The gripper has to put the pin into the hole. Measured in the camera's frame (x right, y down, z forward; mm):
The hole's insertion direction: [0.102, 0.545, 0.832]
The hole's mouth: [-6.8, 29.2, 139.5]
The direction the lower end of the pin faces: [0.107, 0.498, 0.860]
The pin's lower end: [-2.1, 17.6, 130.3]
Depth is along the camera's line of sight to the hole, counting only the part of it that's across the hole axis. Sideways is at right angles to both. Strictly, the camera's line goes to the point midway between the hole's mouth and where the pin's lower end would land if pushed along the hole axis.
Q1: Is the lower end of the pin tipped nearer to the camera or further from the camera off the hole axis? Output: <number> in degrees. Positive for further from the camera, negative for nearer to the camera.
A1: +3
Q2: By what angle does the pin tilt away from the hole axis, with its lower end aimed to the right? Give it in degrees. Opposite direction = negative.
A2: +1
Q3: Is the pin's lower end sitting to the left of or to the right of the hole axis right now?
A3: Right
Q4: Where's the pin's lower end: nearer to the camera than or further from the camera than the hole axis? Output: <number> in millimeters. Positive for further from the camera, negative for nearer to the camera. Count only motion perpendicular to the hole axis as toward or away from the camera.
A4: +3
